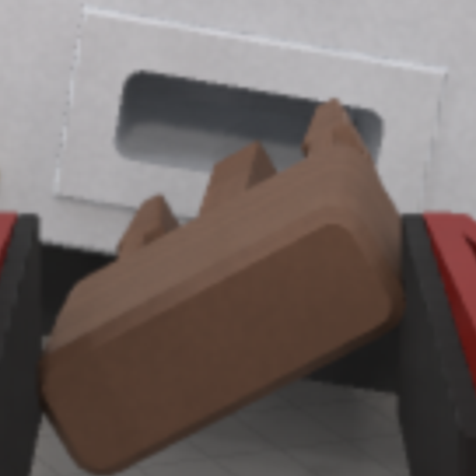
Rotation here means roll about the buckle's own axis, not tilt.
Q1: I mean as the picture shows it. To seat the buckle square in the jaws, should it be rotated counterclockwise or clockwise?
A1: clockwise

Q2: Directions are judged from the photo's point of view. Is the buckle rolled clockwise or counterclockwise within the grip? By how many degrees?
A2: 30 degrees counterclockwise

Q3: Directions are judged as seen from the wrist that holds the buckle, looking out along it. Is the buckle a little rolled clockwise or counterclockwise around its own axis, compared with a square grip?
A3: counterclockwise

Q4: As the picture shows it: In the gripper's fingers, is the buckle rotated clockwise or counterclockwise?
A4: counterclockwise
